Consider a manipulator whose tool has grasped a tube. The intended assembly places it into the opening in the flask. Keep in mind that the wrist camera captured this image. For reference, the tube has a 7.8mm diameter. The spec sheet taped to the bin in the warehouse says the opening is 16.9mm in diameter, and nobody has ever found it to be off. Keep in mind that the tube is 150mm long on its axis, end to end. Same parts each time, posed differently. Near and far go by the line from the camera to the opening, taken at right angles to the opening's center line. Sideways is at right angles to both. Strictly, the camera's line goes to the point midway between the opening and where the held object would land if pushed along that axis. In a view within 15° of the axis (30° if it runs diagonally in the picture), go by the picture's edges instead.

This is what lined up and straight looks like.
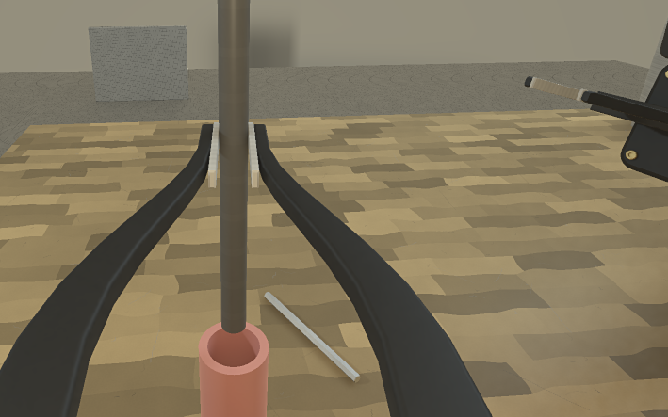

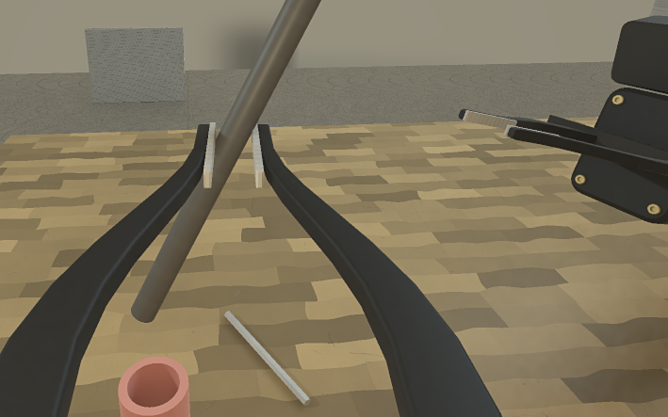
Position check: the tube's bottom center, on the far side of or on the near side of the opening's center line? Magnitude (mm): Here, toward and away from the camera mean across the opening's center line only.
Far side, 1.3 mm
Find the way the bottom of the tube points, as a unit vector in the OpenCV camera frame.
[-0.44, 0.85, 0.29]
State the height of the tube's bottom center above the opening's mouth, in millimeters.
28.0 mm

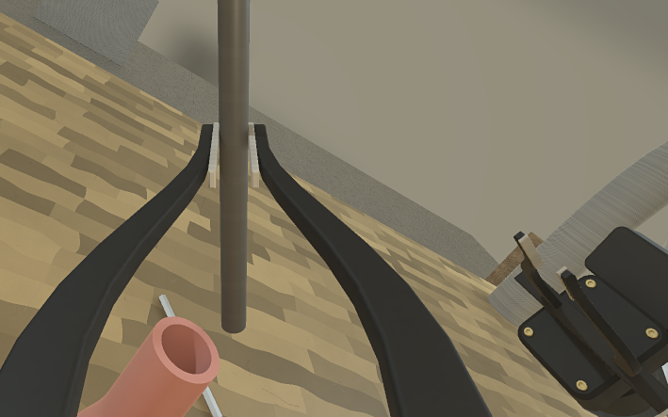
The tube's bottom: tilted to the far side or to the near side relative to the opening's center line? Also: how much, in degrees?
Far side, 16°
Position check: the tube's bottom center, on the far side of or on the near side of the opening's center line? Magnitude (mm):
Far side, 15.0 mm
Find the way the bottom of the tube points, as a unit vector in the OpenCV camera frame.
[0.00, 0.93, 0.36]
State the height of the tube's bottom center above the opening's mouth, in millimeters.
6.3 mm

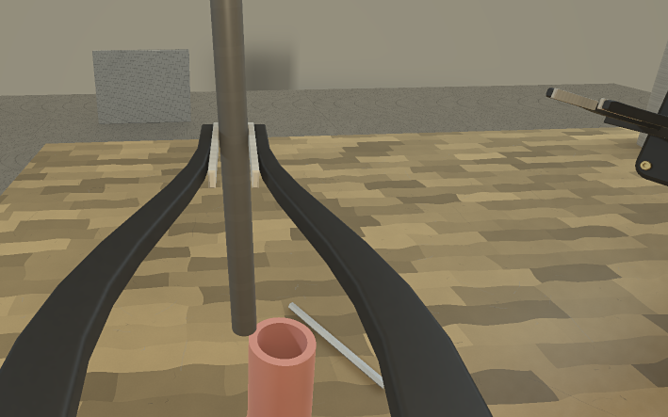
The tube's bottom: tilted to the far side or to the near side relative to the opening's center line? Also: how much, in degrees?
Far side, 2°
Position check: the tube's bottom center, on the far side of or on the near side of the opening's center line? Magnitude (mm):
Near side, 9.3 mm
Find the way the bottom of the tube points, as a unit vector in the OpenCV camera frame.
[0.05, 0.94, 0.33]
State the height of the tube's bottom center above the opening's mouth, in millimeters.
12.3 mm

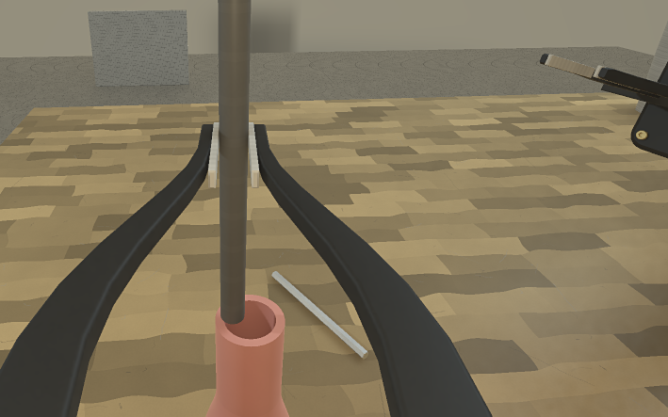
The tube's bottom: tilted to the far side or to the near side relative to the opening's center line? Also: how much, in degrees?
Far side, 2°
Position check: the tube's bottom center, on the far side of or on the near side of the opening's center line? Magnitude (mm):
Far side, 0.3 mm
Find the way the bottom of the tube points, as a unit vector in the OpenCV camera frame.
[-0.01, 0.91, 0.42]
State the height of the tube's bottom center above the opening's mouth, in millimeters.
1.3 mm

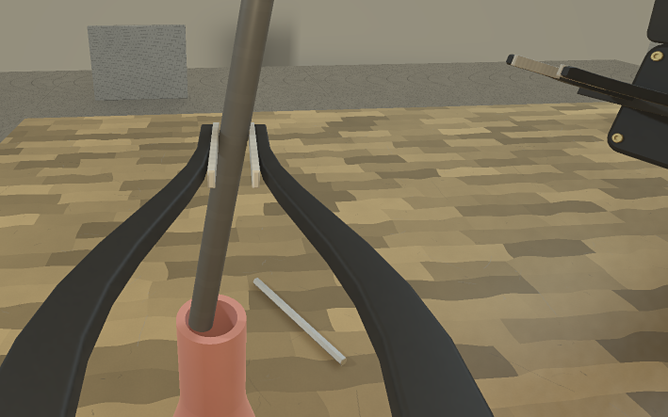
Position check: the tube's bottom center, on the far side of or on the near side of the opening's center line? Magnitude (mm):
Near side, 3.4 mm
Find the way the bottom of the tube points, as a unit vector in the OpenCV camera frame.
[-0.16, 0.92, 0.35]
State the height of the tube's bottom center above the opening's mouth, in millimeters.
1.2 mm

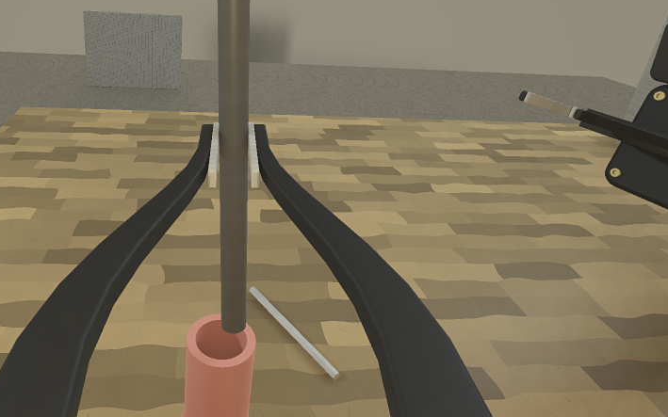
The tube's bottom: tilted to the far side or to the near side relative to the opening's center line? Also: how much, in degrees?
Near side, 1°
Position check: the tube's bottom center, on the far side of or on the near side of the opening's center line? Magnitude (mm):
Near side, 2.3 mm
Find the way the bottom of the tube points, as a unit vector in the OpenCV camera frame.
[0.00, 0.93, 0.36]
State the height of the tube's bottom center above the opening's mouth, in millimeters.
8.6 mm

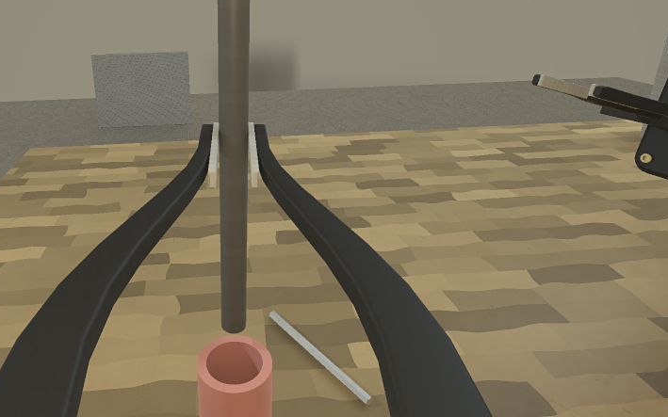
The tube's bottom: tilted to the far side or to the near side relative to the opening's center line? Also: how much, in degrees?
Far side, 3°
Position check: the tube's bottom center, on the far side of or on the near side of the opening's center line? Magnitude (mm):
Far side, 9.7 mm
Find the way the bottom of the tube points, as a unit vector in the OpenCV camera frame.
[0.00, 0.93, 0.36]
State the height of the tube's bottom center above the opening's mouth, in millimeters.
5.5 mm
